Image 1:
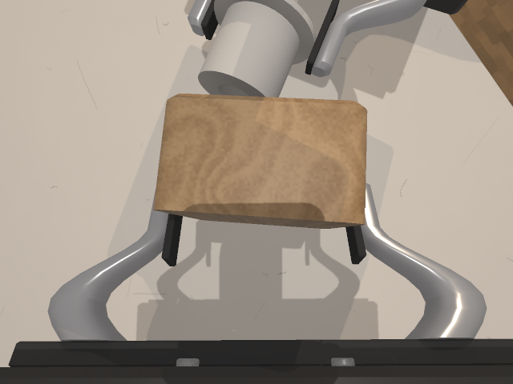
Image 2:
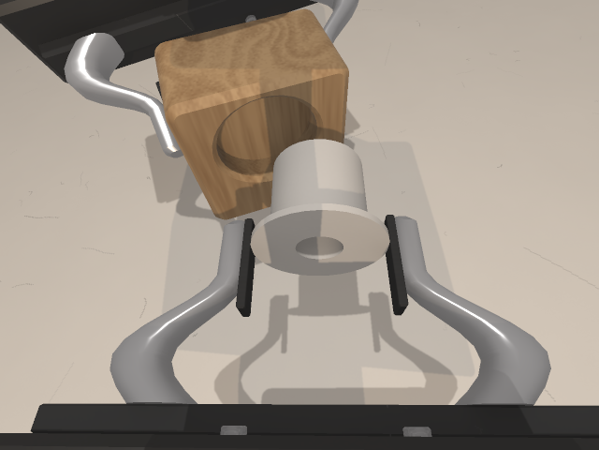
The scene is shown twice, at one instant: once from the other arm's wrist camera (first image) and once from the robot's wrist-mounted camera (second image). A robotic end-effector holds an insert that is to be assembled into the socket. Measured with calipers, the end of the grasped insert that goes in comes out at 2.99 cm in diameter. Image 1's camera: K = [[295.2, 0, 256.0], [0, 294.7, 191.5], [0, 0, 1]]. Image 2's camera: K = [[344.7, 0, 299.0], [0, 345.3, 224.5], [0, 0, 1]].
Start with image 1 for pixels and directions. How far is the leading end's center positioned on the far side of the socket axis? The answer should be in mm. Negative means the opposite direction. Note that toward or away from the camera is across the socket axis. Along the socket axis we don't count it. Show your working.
Image 1: leading end at (235, 95), socket at (267, 124)
Image 2: leading end at (317, 171), socket at (269, 144)
Let g be the gap along the axis, d the offset away from image 1's camera, and s the offset to the right in image 1
s ≈ -12.0 mm
In image 1 it looks 9.8 mm out along the axis: 0.93 g - 0.36 d - 0.02 s = 9.8
In image 2 it looks 13.9 mm out along the axis: 0.73 g + 0.69 d - 0.01 s = 13.9
Solving: g = 12.8 mm, d = 6.5 mm
Answer: 6.5
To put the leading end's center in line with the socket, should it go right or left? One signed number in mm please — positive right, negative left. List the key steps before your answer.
Leading end at (235, 95), socket at (267, 124)
Gap along the axis ≈ 12.7 mm
Pushed straight in, it lands at (232, 128)
Its miss has a component of 33.8 px left
Scale that way ≈ 2.83 px/mm
Offset = 33.8 / 2.83 = 11.9 mm
Answer: 11.9
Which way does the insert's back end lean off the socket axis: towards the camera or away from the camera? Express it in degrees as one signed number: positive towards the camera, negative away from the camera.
4
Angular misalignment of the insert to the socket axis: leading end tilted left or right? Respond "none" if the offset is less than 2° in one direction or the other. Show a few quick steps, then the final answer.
Leading end at (235, 95)
20 mm back along its center line: (256, 48)
If it were straight, that would be at (240, 46)
The difference has a component of 16.3 px right
At about 2.65 px/mm, that's 16.3 / 2.65 = 6.2 mm
Its back end leans asin(6.2 / 20) = 18° that way, so its leading end points left
Answer: left
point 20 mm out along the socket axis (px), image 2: (286, 189)
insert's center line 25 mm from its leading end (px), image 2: (319, 235)
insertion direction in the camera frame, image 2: [-0.31, -0.81, 0.49]
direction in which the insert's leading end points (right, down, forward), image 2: [0.01, -0.85, 0.52]
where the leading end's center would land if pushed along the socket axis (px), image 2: (305, 145)
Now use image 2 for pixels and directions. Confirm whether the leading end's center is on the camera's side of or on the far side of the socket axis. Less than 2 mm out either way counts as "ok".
far side
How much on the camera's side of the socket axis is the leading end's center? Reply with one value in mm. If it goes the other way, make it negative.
-7.5
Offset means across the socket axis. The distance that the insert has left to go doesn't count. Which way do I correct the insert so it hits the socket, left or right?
left
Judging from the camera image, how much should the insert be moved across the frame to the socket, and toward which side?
11.4 mm toward the left
